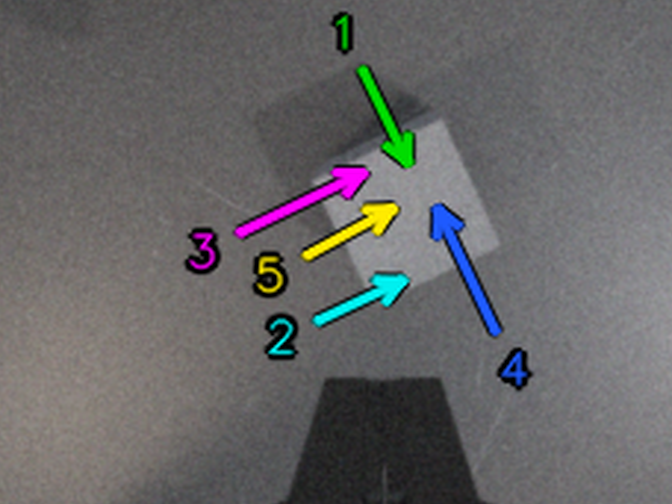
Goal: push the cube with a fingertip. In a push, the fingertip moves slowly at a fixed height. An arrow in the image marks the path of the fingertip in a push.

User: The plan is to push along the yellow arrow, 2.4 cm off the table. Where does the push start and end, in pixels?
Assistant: From (306, 255) to (392, 208)

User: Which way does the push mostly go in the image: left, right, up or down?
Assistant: right

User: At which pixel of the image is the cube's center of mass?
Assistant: (405, 201)

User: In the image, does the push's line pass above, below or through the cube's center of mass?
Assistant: Through it

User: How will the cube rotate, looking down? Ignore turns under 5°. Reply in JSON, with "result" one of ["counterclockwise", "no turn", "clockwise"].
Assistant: {"result": "no turn"}
